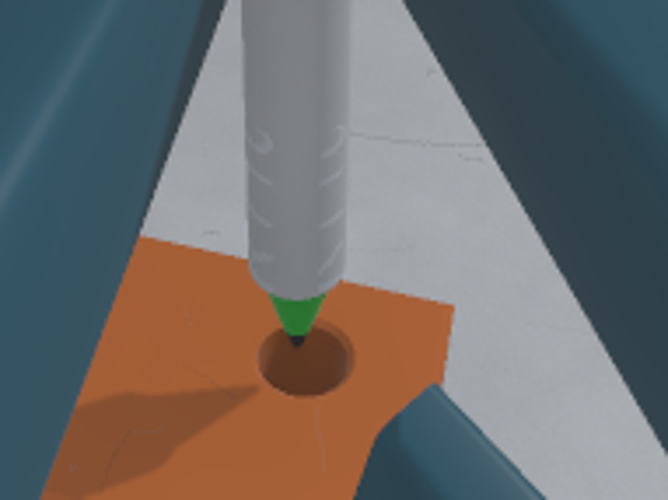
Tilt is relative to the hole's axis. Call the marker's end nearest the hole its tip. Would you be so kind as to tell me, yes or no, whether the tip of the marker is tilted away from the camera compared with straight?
Yes

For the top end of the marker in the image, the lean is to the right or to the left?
left

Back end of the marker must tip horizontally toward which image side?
Right

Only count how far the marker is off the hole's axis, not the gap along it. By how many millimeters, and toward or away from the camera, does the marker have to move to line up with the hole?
4.2 mm away from the camera.

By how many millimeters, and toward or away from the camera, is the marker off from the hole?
4.2 mm toward the camera.

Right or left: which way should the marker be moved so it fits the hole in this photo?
right

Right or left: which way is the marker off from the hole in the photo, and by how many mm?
Left, 1.0 mm
